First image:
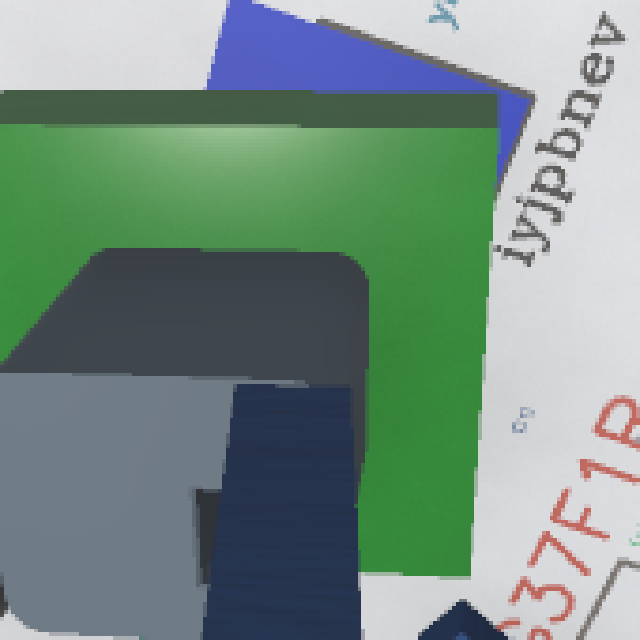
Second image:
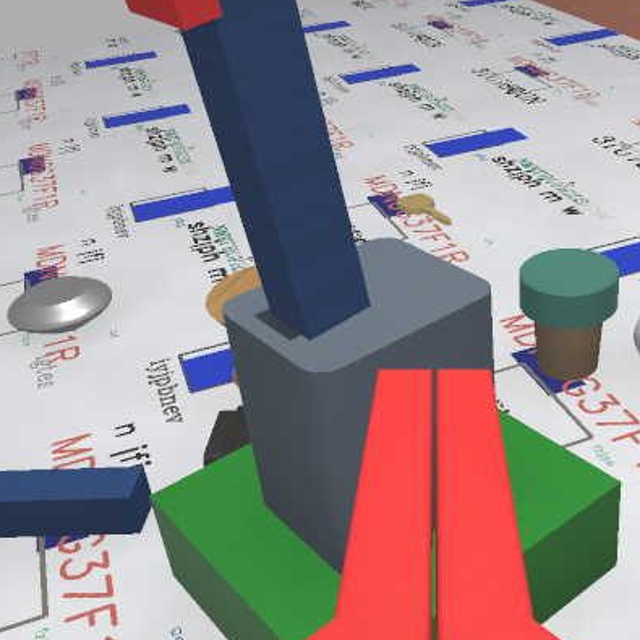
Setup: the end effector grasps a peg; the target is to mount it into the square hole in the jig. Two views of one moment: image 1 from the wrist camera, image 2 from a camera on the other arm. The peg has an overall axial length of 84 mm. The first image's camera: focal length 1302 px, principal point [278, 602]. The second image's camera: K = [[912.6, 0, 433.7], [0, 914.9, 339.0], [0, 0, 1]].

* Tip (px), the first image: [292, 437]
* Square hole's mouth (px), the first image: [250, 542]
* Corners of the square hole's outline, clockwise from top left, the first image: [194, 491], [303, 496], [304, 590], [200, 585]
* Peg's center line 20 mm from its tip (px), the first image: [289, 503]
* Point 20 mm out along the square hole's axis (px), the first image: [231, 603]
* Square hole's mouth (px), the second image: [300, 312]
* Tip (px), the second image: [320, 310]
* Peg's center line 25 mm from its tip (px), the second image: [293, 213]
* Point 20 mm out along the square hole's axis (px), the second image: [289, 244]
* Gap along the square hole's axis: 15 mm
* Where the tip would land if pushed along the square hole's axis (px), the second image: [329, 366]
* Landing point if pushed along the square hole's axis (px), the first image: [304, 396]
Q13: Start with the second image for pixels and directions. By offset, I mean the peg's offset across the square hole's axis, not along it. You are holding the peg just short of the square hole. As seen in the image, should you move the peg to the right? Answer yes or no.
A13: No
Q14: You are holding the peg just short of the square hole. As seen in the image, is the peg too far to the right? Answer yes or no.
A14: Yes
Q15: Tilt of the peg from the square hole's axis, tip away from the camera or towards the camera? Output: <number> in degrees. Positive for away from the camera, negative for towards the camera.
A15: 2
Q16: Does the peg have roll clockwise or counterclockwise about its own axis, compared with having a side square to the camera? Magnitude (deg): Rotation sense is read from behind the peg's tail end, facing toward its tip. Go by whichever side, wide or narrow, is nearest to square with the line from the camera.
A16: 25 deg counterclockwise
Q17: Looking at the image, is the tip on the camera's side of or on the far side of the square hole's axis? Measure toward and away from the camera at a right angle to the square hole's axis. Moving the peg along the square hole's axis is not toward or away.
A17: Camera's side
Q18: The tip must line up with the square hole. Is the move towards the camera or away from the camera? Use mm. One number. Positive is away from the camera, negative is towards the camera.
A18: 28
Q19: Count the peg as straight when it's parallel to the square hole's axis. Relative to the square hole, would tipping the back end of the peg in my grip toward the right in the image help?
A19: Yes
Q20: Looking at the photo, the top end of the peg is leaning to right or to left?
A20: left
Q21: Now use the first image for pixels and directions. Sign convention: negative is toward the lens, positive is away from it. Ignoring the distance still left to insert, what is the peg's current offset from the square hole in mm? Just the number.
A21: -29
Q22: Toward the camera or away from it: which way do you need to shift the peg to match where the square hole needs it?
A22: Away
